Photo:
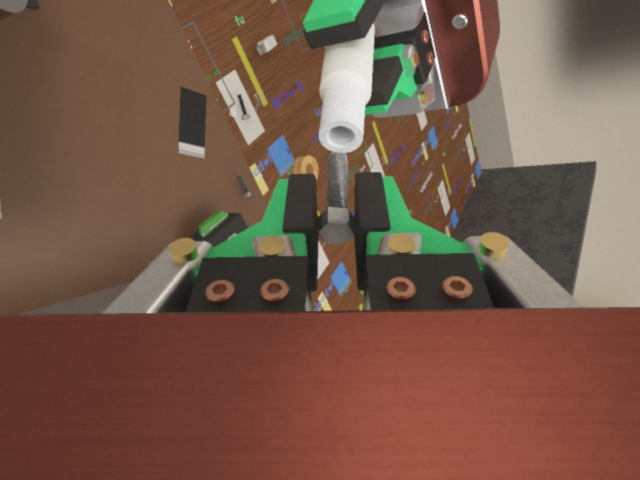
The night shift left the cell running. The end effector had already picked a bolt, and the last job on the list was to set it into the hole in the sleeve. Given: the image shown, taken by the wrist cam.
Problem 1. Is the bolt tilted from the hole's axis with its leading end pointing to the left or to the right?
left
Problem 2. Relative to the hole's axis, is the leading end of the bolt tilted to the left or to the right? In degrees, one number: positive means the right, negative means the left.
-3
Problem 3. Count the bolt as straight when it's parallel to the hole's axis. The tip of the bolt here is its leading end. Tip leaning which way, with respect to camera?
Away from the camera.
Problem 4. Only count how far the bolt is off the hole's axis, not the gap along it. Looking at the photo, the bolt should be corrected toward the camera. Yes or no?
Yes
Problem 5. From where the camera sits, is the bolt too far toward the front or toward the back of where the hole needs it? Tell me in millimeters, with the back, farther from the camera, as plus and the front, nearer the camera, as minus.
+1.6 mm
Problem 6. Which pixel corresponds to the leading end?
(337, 158)
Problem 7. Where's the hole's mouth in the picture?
(340, 137)
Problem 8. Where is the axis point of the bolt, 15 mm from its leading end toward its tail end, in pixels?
(336, 200)
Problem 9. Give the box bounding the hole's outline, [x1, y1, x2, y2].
[328, 127, 353, 146]
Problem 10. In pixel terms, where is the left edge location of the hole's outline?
(328, 136)
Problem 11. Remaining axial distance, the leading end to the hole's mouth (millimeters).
5.8 mm
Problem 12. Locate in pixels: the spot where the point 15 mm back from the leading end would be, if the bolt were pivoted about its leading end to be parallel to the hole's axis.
(333, 205)
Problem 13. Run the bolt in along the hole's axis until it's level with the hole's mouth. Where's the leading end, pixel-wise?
(339, 141)
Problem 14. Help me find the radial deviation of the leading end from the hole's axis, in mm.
1.6
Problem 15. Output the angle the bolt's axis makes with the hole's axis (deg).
8
